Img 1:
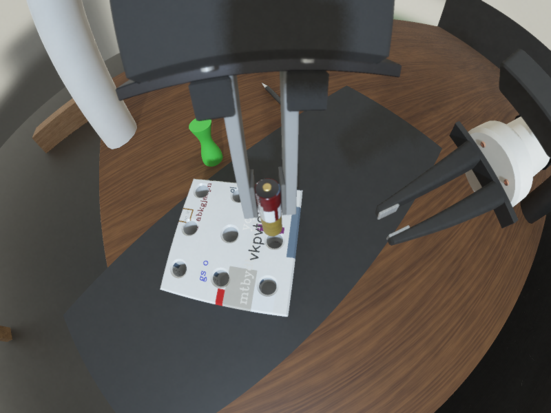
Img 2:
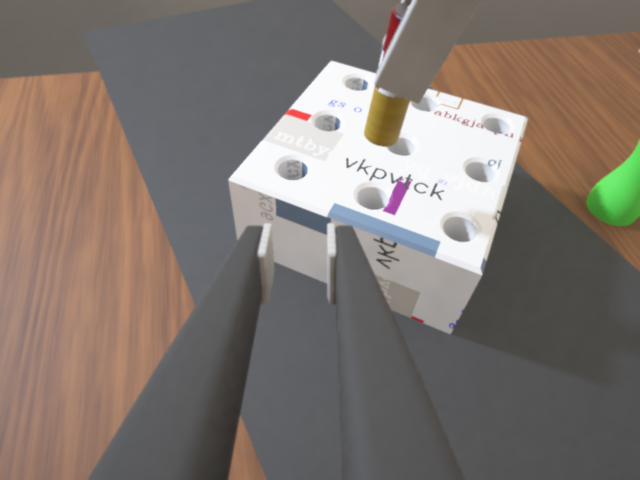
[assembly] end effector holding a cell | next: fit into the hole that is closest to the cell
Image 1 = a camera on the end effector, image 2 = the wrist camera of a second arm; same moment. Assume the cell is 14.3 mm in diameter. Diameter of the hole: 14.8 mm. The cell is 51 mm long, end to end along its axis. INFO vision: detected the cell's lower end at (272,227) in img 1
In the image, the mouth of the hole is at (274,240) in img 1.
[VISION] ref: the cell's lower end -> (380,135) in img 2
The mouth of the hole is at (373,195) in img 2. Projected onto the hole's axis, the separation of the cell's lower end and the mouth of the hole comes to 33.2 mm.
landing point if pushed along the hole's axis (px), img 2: (370,194)
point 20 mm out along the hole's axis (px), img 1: (274,232)
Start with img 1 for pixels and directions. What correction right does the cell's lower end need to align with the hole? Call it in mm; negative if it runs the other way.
0.7
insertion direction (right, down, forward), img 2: [-0.05, 0.64, 0.77]
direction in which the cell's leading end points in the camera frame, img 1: [0.03, 0.53, 0.85]
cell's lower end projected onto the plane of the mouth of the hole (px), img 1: (273,241)
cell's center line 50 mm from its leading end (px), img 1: (267,188)
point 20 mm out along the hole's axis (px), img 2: (379,162)
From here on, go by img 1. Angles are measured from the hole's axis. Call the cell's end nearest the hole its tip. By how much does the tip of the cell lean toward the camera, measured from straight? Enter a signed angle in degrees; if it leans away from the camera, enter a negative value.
4°
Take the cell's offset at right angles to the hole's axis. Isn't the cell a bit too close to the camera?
Yes
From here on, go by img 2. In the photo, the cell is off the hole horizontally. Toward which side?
The left side
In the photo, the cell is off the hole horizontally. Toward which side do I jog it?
The right side
